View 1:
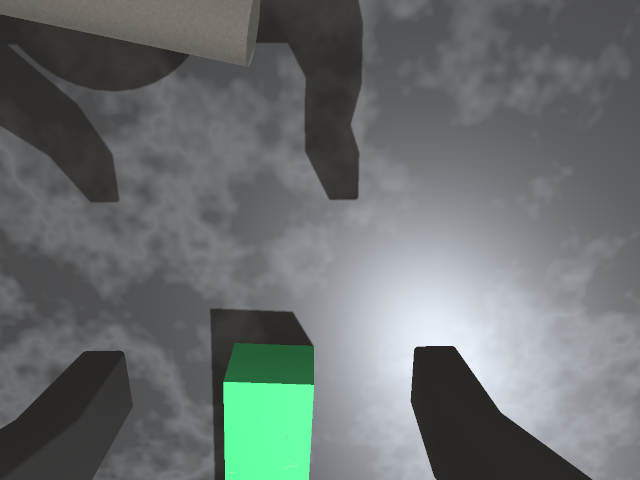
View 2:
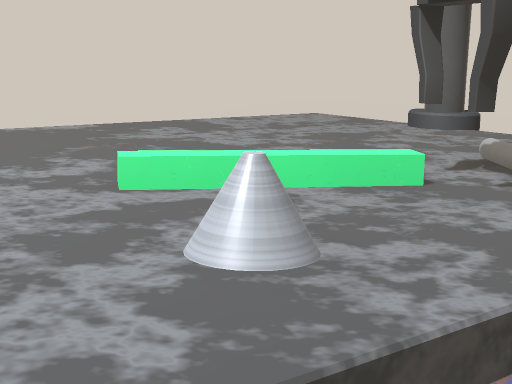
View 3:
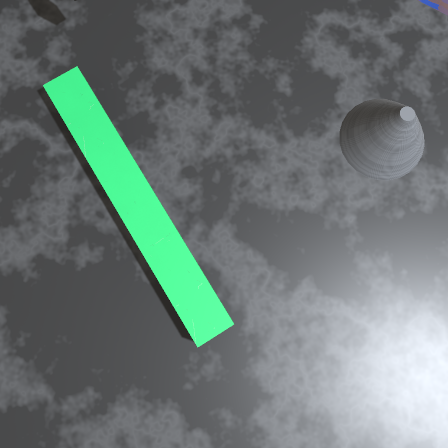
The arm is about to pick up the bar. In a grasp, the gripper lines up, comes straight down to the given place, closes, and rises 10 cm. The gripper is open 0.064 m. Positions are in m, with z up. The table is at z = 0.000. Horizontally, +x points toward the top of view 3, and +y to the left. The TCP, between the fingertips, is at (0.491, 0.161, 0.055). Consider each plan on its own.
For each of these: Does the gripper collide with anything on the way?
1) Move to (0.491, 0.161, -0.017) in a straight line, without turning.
Yes.
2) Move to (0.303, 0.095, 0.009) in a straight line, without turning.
Yes.
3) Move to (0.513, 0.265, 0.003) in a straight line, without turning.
Yes.
